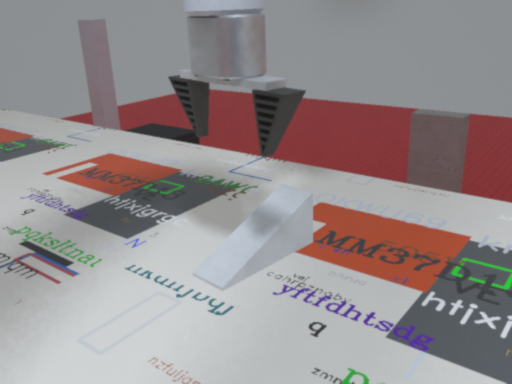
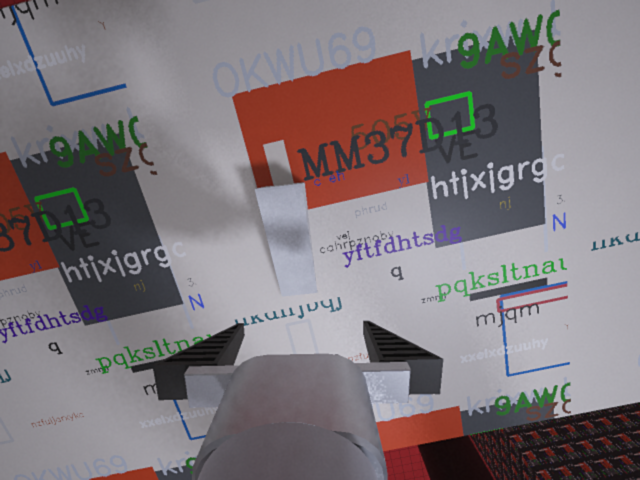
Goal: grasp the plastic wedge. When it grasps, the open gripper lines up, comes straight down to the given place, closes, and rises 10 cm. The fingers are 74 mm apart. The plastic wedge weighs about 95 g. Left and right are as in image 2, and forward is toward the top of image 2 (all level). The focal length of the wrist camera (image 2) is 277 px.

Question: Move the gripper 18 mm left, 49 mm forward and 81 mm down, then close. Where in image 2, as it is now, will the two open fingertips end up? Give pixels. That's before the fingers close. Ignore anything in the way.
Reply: (243, 228) and (328, 226)

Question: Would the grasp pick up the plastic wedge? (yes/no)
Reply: yes

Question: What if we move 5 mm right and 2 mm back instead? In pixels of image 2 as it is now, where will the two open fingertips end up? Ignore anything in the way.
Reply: (252, 331) and (370, 329)

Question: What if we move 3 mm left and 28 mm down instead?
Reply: (249, 308) and (352, 306)
